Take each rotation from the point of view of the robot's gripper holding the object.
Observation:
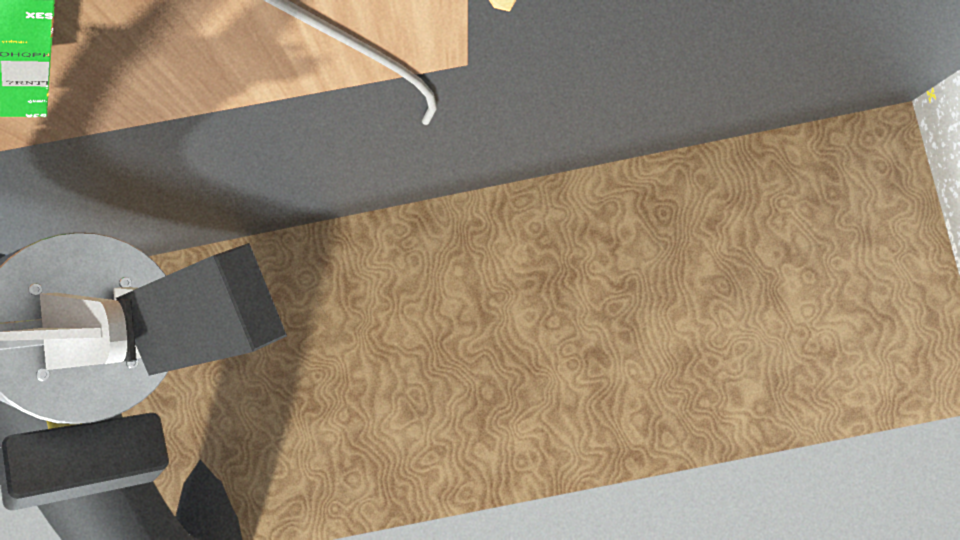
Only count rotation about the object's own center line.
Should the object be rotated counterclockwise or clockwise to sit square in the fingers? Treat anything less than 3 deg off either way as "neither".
counterclockwise
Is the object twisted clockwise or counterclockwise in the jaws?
clockwise
